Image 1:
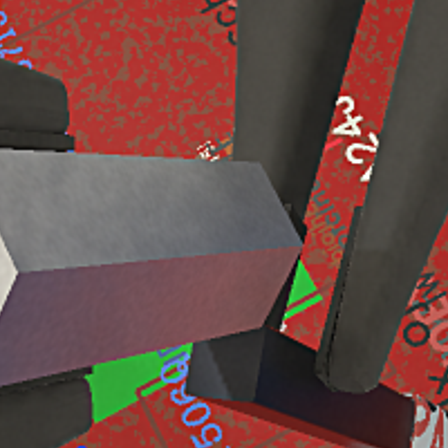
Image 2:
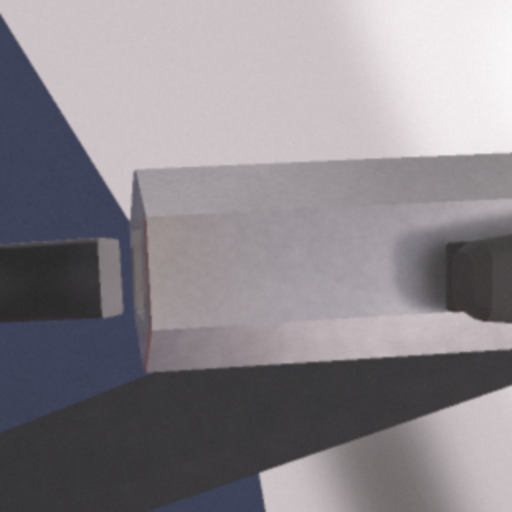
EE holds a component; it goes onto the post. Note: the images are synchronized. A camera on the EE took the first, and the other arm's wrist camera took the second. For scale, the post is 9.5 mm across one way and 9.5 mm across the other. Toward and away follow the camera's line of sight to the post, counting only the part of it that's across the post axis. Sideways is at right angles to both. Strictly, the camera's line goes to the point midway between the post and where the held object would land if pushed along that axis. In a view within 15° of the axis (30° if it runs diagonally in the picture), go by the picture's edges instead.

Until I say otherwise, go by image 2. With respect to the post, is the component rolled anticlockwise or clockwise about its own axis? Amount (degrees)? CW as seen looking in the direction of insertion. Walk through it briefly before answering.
Across its leading end, its midline runs from (133, 175) to (143, 366)
Matched to the post, that would run from (133, 176) to (143, 366)
So it's rolled about 2° anticlockwise
Answer: 2 degrees anticlockwise
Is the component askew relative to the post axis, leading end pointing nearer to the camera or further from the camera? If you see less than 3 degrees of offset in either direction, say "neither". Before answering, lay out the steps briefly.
If it were straight, the component would be seen about 76° from end-on
It's seen about 95° from end-on
Its rear end leans 95 - 76 = 19° further from the camera, so its leading end points nearer to the camera
Answer: nearer
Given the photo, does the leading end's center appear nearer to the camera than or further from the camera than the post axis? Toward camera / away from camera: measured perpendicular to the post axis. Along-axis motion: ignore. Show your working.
Image 2: leading end at (138, 271), post at (110, 277)
Image 1: leading end at (220, 244), post at (224, 359)
Let g be the gap along the axis, d the offset away from image 2's camera, and s the offset downward in image 2
s ≈ -0.5 mm
In image 2 it looks 2.9 mm out along the axis: 0.96 g + 0.27 d = 2.9
In image 1 it looks -12.1 mm across the axis (down is positive): 0.97 d + 0.25 s = -12.1
Solving: g = 6.5 mm, d = -12.3 mm
Answer: nearer
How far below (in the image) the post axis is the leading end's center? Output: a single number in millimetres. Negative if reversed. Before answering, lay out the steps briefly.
Leading end at (138, 271), post at (110, 277)
Gap along the axis ≈ 6.5 mm
Pushed straight on, it lands at (79, 275)
Its miss has a component of 4.0 px toward the top of the picture
Scale that way ≈ 8.67 px/mm
Offset = 4.0 / 8.67 = 0.5 mm
Answer: -0.5
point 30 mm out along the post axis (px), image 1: (82, 300)
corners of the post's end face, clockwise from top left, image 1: (197, 317), (266, 323), (253, 403), (183, 394)
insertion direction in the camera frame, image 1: [0.43, 0.27, 0.86]
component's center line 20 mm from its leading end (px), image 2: (322, 261)
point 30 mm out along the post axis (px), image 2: (364, 262)
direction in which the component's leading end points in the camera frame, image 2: [-1.00, 0.06, -0.08]
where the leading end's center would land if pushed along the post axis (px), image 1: (245, 259)
